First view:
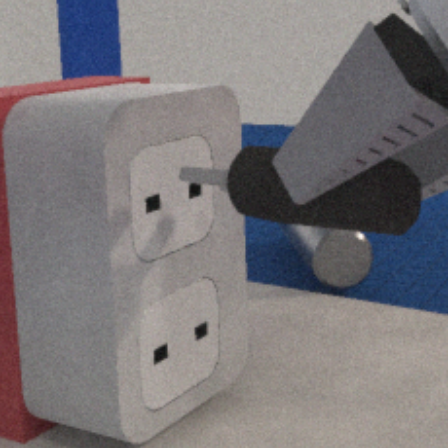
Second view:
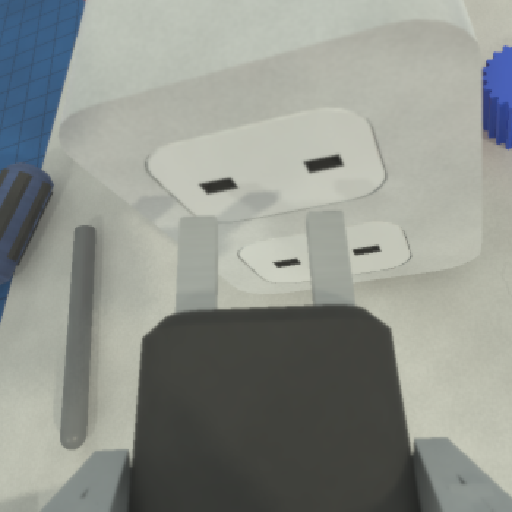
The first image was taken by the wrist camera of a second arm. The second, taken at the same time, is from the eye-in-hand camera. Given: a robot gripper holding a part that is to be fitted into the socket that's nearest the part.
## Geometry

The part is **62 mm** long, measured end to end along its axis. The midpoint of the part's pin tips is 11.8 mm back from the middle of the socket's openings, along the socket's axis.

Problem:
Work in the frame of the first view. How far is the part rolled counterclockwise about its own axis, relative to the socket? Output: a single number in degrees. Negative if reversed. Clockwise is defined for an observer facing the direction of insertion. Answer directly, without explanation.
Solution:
-19

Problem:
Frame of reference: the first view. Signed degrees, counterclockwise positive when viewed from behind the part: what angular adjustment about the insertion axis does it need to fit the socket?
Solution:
+19

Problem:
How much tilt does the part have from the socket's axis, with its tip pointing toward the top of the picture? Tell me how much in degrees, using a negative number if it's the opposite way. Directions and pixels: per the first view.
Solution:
0

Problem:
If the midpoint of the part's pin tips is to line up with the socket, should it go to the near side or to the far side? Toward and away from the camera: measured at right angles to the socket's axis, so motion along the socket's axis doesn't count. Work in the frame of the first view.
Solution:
Far side

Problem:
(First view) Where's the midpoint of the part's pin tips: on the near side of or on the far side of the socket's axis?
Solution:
Near side
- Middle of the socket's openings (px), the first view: (174, 196)
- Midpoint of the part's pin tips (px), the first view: (205, 180)
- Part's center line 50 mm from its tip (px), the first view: (357, 192)
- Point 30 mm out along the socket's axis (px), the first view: (258, 204)
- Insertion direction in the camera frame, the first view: [-0.86, -0.06, 0.50]
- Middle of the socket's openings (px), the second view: (269, 175)
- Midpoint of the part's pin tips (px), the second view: (261, 217)
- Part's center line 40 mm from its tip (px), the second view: (272, 484)
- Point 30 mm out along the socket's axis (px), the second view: (278, 330)
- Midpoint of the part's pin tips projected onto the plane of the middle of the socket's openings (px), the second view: (259, 160)
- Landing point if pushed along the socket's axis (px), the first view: (173, 177)

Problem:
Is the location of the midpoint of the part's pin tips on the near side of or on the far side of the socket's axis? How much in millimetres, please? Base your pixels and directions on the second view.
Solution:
Near side, 5.7 mm

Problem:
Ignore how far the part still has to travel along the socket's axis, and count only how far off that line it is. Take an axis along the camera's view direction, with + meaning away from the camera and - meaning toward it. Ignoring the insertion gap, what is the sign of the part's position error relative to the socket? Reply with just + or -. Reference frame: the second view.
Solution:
-
